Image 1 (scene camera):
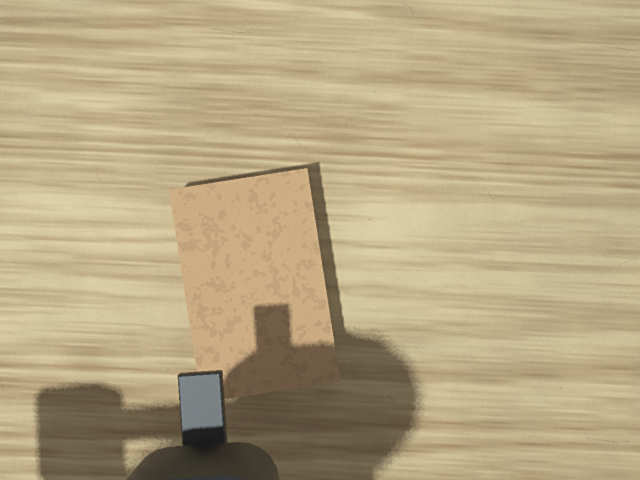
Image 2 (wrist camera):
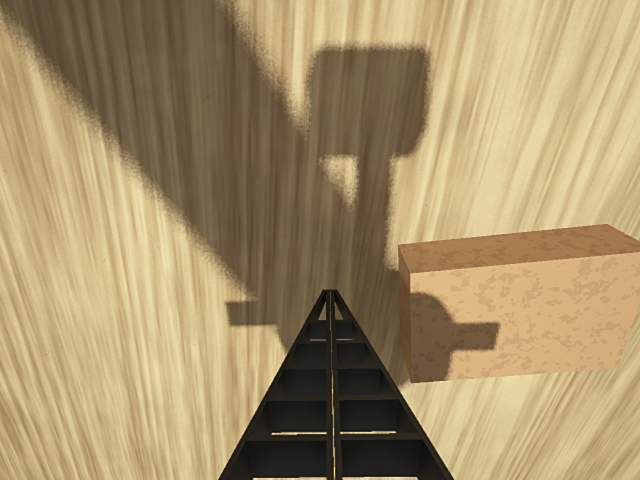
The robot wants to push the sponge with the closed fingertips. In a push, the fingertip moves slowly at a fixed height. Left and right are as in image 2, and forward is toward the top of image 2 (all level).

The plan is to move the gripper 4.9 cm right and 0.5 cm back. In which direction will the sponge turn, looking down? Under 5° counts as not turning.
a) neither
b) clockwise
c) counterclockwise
a
